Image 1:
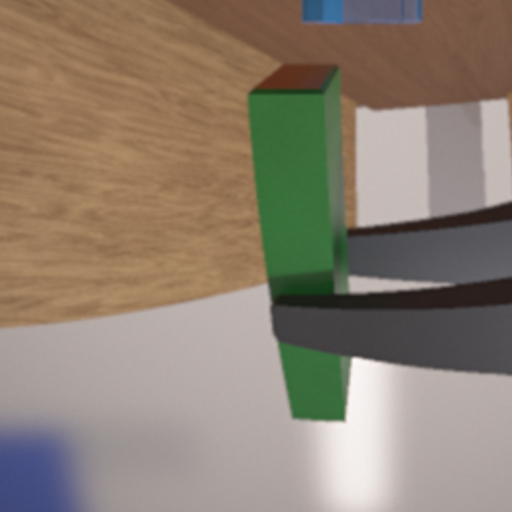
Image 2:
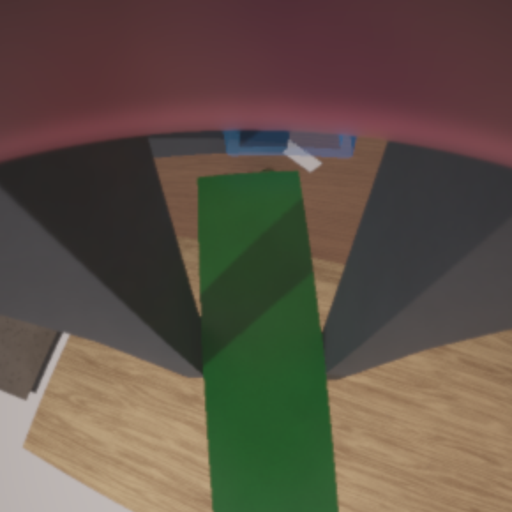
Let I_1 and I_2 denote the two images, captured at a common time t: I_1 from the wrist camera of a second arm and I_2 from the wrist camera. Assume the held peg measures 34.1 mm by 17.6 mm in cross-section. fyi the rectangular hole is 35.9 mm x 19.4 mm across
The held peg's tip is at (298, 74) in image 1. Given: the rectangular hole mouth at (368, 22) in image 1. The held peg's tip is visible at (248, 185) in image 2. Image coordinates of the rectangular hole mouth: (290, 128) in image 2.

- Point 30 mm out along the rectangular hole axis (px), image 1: (369, 127)
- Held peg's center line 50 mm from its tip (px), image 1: (309, 244)
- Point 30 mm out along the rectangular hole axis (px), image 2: (291, 194)
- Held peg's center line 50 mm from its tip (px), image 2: (258, 311)
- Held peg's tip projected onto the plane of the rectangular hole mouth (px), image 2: (249, 159)
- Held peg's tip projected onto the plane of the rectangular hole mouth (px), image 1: (298, 22)
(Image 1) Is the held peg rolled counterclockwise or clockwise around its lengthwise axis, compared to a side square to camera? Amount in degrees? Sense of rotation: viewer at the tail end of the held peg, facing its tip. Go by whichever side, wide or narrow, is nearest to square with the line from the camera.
Counterclockwise, 11°
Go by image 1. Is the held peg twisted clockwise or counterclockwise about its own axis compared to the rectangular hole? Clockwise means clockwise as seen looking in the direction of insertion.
Clockwise
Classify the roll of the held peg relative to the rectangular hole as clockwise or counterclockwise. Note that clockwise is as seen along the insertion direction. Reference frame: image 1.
Clockwise
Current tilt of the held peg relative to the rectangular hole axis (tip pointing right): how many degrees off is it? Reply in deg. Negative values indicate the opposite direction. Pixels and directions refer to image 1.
-1
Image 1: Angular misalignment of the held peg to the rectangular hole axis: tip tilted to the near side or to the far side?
Near side
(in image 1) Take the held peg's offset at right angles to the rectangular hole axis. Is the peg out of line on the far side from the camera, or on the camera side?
On the camera side, 12 mm.
